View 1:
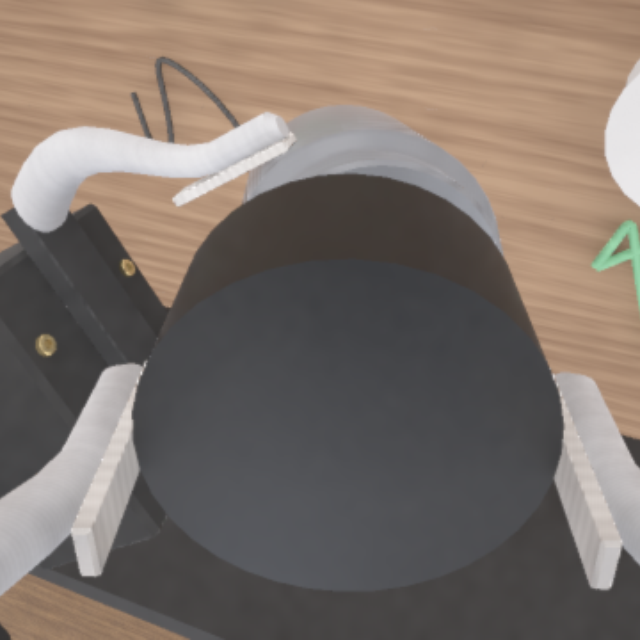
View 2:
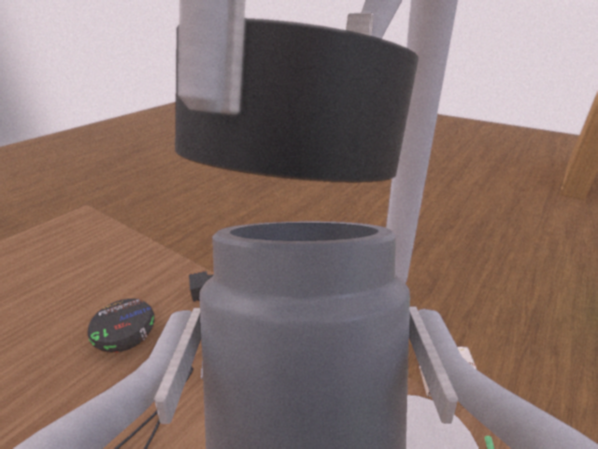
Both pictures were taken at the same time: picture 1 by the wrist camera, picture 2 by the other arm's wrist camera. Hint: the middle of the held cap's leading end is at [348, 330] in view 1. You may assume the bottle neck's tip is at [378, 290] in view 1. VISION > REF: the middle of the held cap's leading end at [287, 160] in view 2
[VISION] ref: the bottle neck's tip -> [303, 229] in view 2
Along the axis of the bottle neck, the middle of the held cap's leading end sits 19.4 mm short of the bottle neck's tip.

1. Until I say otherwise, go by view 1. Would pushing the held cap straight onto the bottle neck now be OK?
Not yet. Swing the held cap's rear end 9° right and 9° to the near side, pivoting on its leading end. Shift the held cap 7.4 mm right and 2.7 mm to the far side. Then push it straight on.
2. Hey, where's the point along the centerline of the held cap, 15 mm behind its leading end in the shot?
[347, 389]
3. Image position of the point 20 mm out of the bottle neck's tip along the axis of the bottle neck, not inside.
[395, 332]
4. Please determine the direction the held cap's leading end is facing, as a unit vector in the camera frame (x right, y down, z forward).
[0.02, -0.42, 0.91]
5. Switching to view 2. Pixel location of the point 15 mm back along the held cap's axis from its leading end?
[293, 100]
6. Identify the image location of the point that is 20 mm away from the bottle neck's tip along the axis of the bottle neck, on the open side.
[303, 159]
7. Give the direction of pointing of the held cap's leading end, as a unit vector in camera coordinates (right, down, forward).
[-0.11, 0.95, 0.29]
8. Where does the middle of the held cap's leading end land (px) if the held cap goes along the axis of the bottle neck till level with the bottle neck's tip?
[288, 233]
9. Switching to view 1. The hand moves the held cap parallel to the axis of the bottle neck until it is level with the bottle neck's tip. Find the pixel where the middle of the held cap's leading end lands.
[338, 290]
